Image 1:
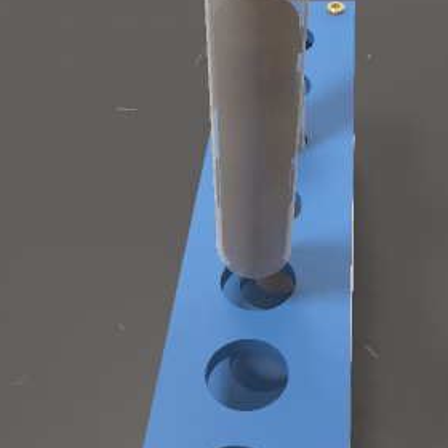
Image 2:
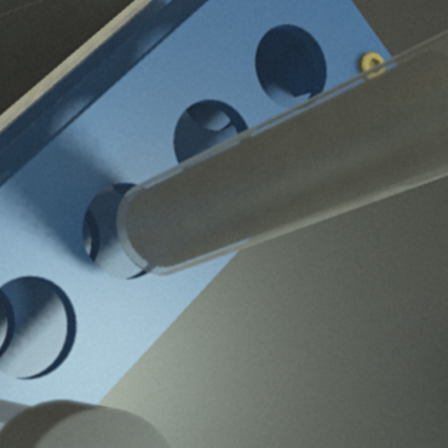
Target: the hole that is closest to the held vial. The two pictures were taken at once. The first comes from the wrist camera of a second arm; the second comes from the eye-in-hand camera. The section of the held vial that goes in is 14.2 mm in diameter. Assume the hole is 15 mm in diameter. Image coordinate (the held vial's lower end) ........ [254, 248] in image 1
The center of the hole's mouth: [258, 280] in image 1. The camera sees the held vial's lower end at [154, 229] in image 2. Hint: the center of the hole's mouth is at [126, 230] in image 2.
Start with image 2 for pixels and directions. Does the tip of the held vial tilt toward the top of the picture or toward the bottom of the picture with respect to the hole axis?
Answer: down
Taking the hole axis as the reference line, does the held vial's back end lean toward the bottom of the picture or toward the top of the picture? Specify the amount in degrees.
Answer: up, 9.1°
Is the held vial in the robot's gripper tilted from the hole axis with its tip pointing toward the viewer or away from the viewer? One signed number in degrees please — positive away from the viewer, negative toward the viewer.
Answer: -6.2
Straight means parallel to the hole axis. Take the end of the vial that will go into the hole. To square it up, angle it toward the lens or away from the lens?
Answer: Away from the lens
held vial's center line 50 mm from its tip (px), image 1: [256, 67]
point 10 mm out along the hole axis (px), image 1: [255, 246]
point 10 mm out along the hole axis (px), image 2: [156, 226]
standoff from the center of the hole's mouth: 9 mm
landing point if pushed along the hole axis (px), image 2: [127, 232]
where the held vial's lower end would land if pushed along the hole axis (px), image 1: [256, 280]
